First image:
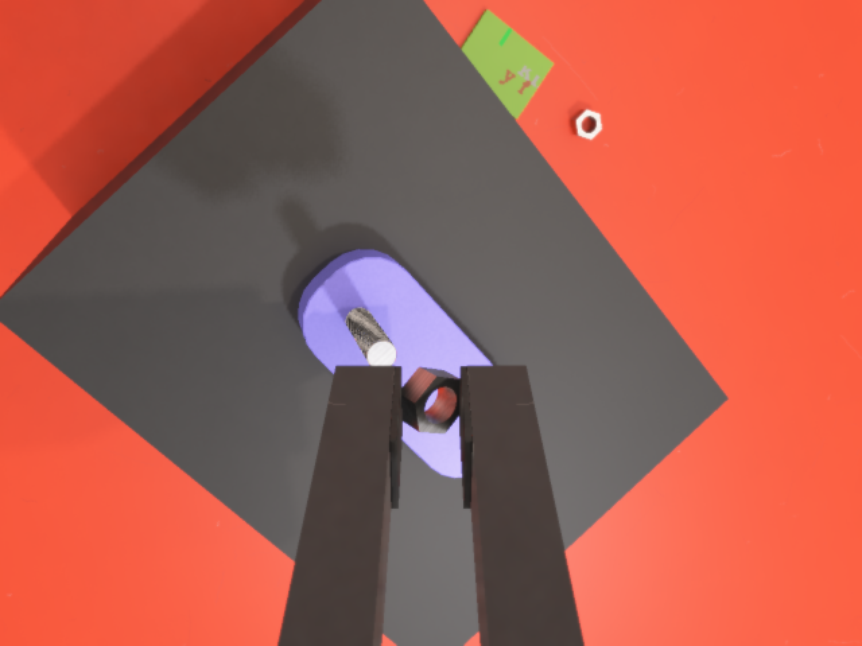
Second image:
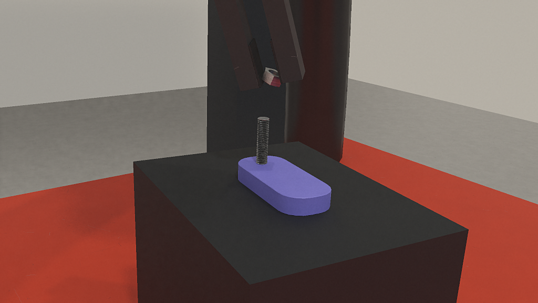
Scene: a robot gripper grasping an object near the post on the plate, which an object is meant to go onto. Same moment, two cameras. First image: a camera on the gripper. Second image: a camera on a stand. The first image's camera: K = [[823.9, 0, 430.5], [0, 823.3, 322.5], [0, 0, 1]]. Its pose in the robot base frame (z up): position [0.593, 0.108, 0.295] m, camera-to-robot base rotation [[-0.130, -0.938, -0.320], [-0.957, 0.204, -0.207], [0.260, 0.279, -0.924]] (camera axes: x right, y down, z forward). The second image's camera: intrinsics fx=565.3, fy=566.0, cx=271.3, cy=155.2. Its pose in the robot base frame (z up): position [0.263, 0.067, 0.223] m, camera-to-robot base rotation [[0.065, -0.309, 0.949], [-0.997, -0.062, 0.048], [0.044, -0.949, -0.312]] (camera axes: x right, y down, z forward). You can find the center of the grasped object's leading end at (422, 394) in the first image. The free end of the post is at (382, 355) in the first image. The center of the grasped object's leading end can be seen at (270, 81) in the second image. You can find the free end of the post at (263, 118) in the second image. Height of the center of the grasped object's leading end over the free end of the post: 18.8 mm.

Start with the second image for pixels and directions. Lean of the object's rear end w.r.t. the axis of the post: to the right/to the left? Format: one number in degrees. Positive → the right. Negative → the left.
20.4
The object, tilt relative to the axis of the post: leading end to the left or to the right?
left
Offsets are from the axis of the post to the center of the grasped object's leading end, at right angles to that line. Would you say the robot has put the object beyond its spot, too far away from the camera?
No
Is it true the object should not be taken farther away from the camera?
No
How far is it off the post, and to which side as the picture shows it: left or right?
2.7 mm to the right
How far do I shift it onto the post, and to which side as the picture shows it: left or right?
2.7 mm to the left
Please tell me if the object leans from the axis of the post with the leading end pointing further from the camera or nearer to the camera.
further
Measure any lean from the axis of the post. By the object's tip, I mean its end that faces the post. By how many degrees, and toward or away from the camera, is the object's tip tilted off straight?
7.6 degrees, away from the camera.
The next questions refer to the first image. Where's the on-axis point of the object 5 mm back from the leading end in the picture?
(440, 405)
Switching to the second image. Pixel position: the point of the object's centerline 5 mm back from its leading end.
(274, 72)
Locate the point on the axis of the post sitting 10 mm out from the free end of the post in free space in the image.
(264, 98)
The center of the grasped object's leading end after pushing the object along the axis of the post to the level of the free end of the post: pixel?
(268, 119)
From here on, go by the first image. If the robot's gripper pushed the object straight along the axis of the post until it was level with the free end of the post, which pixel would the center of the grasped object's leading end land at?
(397, 358)
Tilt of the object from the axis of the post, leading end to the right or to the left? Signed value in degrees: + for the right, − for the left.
-21.5
